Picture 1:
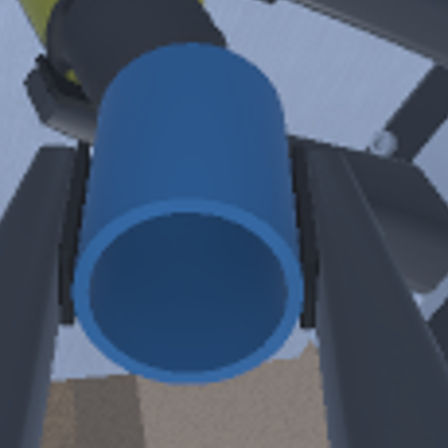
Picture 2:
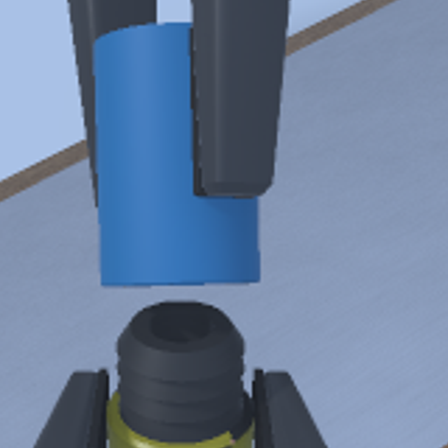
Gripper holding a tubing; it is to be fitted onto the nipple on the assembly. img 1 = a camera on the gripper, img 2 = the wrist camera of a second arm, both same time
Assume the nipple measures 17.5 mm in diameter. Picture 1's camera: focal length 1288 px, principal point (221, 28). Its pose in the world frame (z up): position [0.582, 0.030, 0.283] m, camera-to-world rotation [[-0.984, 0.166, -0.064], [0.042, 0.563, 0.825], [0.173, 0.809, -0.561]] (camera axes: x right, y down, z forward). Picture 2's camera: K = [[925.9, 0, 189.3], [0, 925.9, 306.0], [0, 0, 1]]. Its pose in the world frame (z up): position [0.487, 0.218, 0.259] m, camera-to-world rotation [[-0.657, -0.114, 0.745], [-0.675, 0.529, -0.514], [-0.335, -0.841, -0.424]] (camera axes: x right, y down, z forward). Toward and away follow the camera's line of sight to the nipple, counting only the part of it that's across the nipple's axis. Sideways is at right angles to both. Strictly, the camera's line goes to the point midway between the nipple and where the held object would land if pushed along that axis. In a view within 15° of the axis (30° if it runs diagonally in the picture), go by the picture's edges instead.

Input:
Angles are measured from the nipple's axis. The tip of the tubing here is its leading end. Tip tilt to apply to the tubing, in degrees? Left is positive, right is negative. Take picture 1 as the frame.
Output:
+16°
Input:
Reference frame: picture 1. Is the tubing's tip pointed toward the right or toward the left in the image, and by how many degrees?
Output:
Toward the right, 16°
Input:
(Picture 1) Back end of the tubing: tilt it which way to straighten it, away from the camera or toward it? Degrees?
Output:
Away from the camera, 24°
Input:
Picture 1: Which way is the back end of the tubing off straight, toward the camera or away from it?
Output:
Toward the camera, by 24°.
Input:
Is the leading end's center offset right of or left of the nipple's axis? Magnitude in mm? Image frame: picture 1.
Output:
0.1 mm left
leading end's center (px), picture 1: (191, 124)
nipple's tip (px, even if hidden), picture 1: (170, 90)
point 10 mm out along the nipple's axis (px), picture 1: (206, 147)
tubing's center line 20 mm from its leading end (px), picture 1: (189, 226)
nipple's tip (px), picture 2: (180, 325)
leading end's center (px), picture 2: (180, 285)
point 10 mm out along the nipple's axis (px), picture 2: (180, 258)
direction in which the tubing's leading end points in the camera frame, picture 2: [0.03, 1.00, 0.02]
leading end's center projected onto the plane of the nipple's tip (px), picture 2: (180, 325)
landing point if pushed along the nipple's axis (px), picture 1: (170, 90)
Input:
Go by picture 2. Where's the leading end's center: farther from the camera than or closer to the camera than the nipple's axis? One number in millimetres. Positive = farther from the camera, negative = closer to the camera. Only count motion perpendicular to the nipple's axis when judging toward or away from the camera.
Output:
0.0
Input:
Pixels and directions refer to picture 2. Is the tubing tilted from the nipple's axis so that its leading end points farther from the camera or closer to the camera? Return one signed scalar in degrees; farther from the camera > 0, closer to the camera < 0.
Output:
-29
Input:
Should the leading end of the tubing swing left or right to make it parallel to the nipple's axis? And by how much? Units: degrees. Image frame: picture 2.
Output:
2° left
